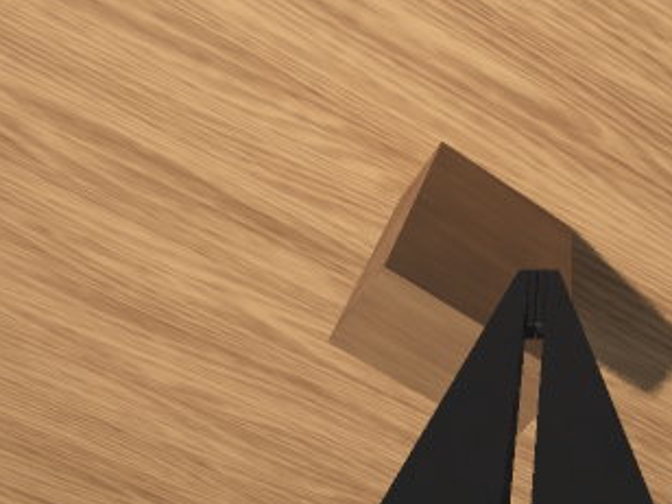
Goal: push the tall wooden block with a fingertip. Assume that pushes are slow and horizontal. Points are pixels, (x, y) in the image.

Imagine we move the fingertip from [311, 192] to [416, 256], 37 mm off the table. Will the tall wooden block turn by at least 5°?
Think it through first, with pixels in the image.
In the image, it goes mostly right.
The center of mass is at [471, 274]. Projected to the push's height, it's at [474, 261].
The push's line passes below the center of mass.
Pushing right, below the center of mass, turns it counterclockwise.
Answer: Yes
